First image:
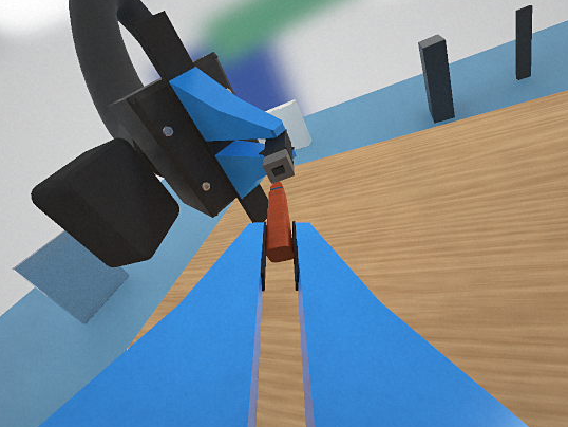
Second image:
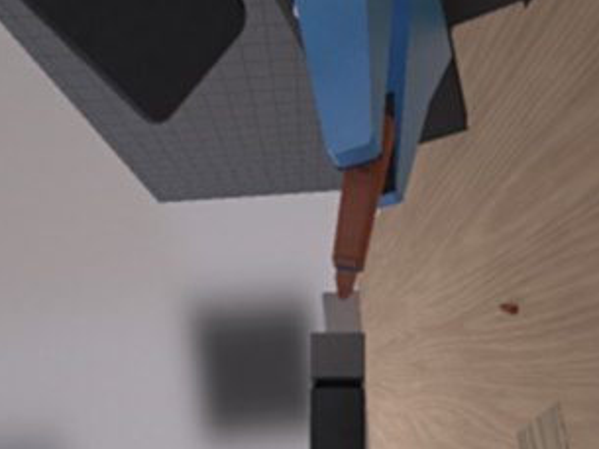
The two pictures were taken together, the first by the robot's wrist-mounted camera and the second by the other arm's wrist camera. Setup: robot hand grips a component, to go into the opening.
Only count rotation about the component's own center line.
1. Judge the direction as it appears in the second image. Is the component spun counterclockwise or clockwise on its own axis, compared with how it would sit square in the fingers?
Clockwise

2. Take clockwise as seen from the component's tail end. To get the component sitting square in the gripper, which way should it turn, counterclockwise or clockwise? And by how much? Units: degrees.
18° clockwise

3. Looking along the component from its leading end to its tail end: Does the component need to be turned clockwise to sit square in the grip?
No
